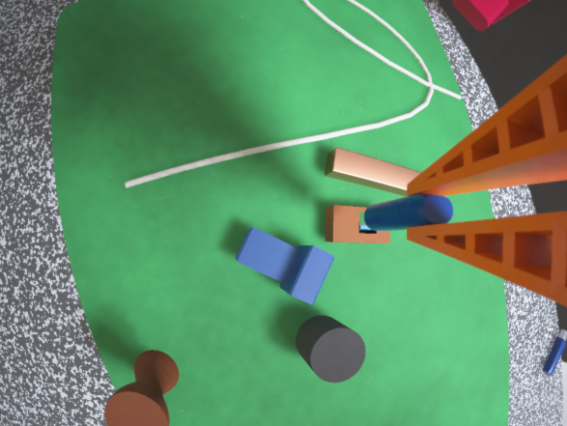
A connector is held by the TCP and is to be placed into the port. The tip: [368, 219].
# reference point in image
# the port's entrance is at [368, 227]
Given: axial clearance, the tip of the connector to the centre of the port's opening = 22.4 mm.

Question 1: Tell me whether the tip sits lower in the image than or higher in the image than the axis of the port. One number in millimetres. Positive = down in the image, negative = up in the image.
-3.9
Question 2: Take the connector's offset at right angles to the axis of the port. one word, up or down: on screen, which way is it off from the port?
up
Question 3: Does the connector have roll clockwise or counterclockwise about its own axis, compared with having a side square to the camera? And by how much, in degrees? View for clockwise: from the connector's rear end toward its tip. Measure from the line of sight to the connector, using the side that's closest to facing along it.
11° clockwise
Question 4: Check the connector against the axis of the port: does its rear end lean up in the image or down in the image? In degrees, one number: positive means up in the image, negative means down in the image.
0
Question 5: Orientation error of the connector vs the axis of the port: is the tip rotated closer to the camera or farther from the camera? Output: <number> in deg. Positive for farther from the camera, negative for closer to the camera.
0
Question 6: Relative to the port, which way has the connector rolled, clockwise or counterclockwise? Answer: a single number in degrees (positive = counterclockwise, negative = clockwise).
0
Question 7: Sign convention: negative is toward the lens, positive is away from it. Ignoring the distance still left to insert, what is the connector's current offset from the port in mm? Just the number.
-10.7
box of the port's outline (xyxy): [358, 220, 376, 234]
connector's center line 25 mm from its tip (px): [397, 215]
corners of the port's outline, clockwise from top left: [359, 220], [376, 221], [376, 234], [358, 233]
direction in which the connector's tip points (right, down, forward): [-0.32, -0.01, 0.95]
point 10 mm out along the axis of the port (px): [376, 226]
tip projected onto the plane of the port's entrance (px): [349, 222]
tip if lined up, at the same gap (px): [389, 225]
